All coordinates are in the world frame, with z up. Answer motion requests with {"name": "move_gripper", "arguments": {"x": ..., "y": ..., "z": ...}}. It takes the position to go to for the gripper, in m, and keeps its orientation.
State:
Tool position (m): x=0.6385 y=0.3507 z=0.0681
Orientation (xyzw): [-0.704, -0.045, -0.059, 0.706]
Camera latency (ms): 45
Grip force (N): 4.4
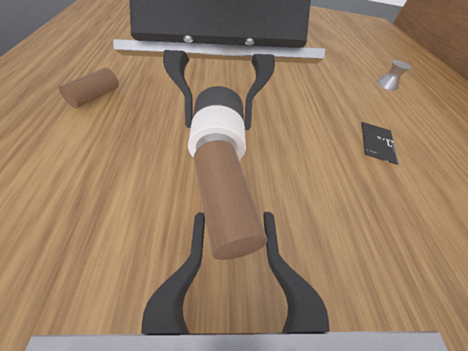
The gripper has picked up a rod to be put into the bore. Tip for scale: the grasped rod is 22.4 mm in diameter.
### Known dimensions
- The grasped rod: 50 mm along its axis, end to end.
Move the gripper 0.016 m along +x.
{"name": "move_gripper", "arguments": {"x": 0.6545, "y": 0.3507, "z": 0.0681}}
